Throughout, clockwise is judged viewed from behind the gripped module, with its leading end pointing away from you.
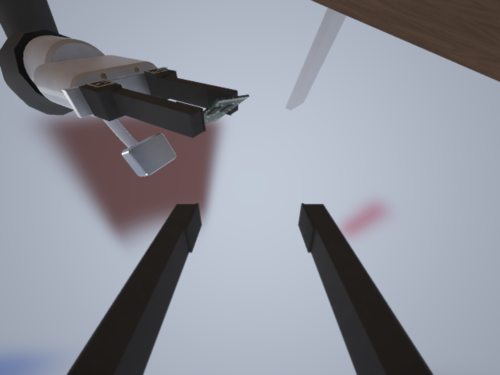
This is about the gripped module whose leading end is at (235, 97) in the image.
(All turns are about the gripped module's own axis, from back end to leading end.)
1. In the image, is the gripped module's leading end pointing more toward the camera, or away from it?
toward
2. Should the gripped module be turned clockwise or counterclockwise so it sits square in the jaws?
clockwise
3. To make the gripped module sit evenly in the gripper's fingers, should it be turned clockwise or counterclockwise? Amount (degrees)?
clockwise, 11 degrees
